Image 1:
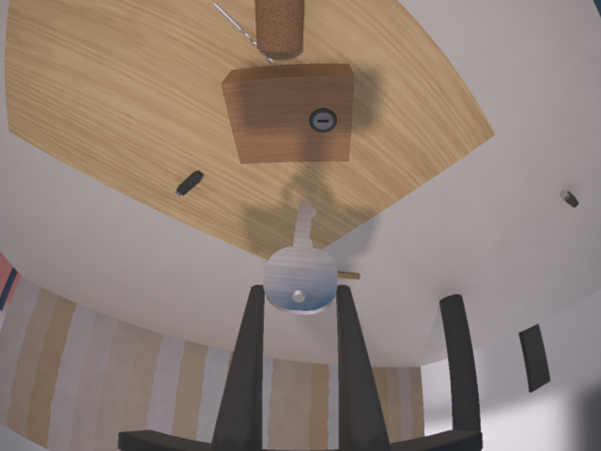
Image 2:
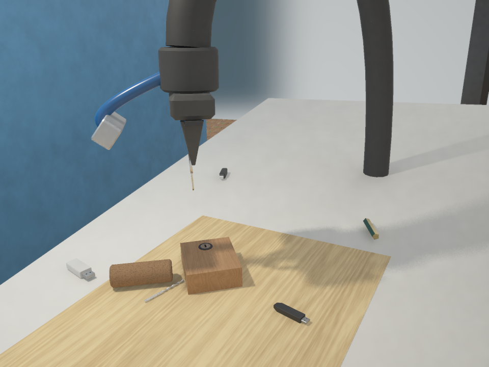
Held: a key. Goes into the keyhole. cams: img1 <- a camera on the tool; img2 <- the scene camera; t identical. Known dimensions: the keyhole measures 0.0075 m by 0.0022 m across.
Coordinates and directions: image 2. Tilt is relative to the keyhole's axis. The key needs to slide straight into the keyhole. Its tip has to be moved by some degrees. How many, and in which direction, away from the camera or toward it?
2.7 degrees, toward the camera.
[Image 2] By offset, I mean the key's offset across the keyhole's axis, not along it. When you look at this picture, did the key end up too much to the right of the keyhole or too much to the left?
left
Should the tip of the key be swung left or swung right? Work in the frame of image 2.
It should be swung left.
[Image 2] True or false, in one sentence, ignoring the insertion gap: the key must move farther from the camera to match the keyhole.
True, it must move farther from the camera.
